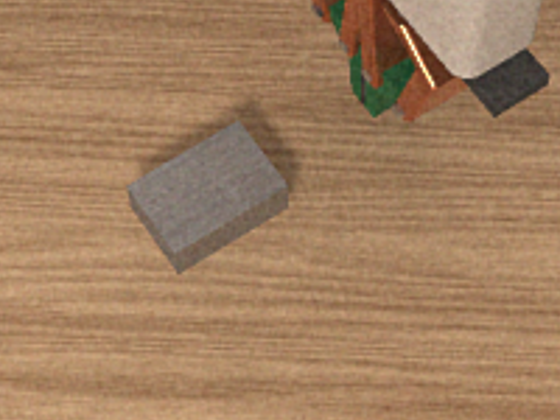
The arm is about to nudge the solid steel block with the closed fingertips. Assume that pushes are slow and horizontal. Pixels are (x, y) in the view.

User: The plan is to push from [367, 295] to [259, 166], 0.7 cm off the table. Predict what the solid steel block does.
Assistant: It slides, and turns counterclockwise by about 40° (seen from above).
